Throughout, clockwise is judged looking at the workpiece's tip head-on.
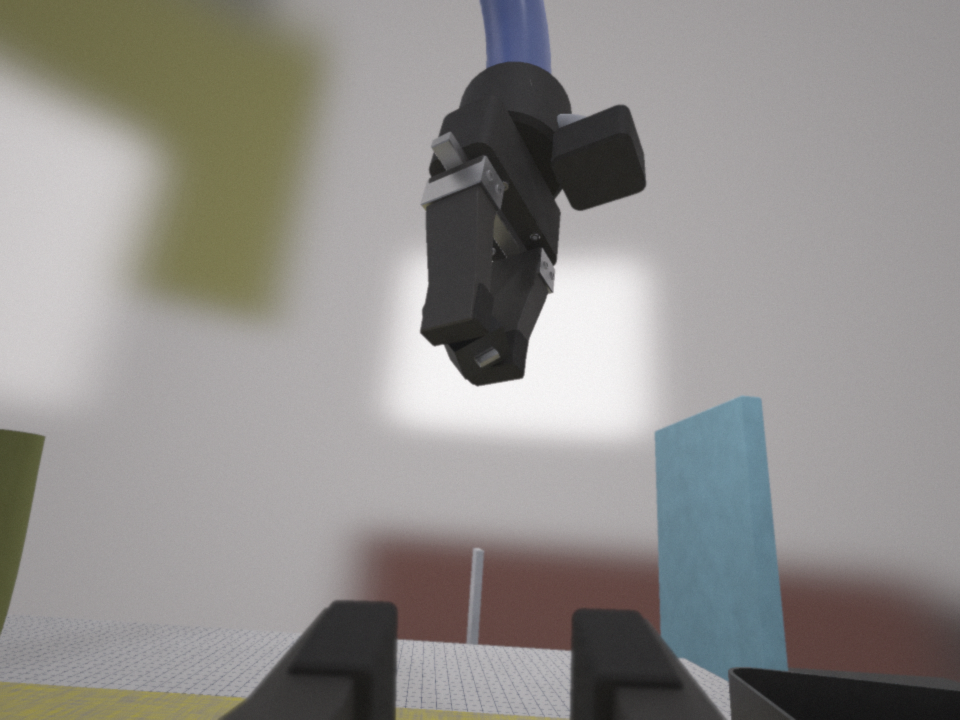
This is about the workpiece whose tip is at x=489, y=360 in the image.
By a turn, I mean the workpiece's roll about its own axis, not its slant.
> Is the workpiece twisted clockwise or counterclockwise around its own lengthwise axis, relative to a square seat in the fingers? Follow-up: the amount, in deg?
17.3° clockwise
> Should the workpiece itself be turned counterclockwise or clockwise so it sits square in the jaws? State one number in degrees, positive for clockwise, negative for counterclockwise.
-17.3
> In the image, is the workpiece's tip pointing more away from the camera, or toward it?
toward
